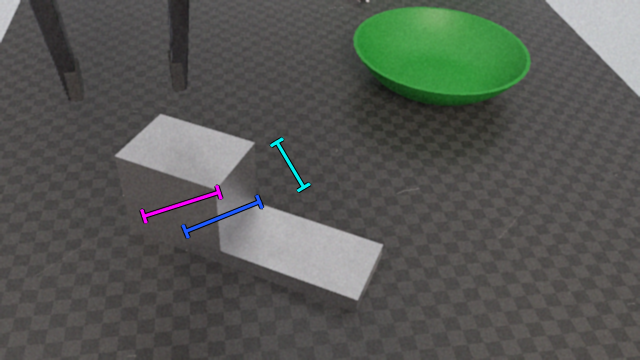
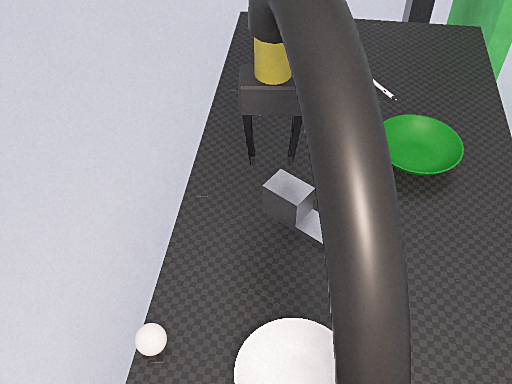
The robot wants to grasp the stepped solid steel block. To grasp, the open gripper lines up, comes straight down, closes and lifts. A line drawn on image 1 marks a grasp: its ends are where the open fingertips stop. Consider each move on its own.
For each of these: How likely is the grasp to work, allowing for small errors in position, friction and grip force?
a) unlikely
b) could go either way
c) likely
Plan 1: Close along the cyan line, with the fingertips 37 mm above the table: a
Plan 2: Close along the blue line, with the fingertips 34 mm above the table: a
